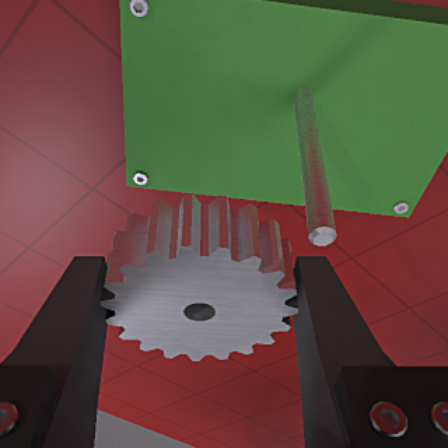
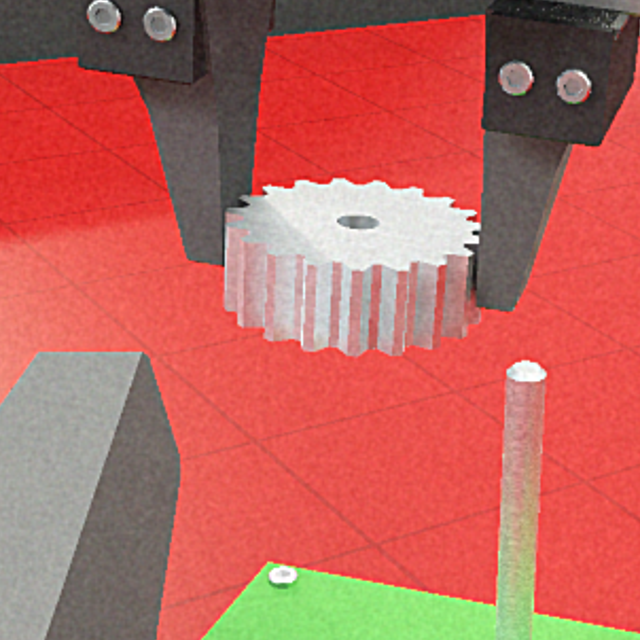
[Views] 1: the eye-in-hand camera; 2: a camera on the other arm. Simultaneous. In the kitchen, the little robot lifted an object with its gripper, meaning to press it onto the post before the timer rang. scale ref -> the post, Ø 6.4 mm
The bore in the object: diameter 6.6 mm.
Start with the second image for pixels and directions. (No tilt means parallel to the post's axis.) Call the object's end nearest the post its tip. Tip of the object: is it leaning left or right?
Left.
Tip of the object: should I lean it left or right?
Right.
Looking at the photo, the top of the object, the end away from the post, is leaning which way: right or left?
right
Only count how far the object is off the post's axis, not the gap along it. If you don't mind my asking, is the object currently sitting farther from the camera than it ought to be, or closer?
farther
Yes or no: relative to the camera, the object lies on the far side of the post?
Yes
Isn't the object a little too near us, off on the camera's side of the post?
No
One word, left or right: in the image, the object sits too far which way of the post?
left
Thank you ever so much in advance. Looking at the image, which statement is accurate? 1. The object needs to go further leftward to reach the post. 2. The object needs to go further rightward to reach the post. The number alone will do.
2
